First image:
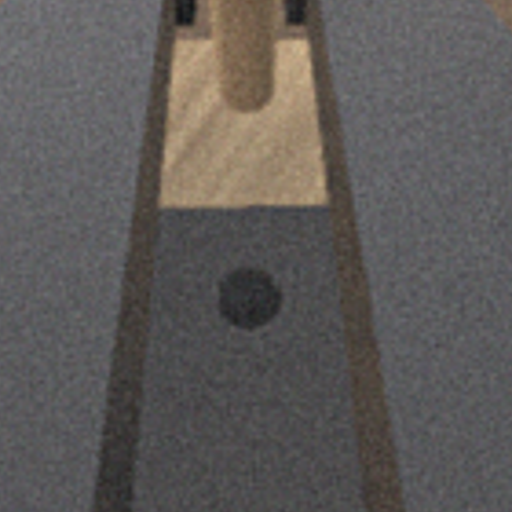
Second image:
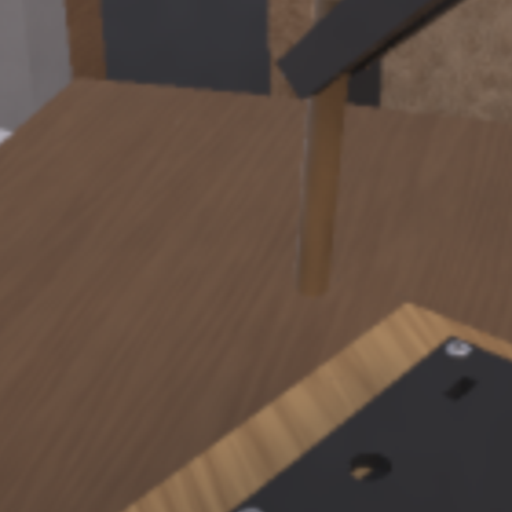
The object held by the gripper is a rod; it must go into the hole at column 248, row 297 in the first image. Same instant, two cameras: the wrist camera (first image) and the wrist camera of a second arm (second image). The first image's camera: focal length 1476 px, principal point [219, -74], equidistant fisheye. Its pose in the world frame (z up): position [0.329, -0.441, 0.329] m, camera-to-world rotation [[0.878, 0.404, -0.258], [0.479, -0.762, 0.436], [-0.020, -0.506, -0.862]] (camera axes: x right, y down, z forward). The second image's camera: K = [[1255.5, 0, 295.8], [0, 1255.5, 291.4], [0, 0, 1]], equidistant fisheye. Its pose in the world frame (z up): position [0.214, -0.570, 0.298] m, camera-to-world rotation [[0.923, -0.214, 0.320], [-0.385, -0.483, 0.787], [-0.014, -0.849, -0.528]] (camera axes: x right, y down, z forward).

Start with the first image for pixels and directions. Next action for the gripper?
Swing the rod's upper end 6.1 deg away from the camera, pivoting on its tip. Move the rod 15.1 mm toward the camera. Then slide it straight in.

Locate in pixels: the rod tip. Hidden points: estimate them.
[246, 87]

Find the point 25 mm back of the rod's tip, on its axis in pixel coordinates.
[243, 11]

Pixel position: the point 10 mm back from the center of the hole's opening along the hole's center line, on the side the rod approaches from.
[248, 276]

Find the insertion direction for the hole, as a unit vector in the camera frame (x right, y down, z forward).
[0.02, 0.51, 0.86]

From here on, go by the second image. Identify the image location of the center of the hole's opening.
[370, 466]

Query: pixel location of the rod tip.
[310, 288]

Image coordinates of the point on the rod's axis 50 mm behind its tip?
[330, 56]

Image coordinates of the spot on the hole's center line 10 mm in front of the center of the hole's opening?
[371, 428]

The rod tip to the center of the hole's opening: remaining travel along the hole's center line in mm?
37.3 mm

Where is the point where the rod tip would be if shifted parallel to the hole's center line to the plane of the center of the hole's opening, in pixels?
[312, 438]

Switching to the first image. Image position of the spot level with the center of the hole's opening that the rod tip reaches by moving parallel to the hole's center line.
[247, 195]

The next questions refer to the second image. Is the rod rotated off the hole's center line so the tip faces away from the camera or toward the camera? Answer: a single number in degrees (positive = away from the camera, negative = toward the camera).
4.2

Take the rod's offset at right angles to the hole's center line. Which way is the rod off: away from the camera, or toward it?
away

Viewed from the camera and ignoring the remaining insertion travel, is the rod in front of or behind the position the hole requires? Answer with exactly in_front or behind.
behind
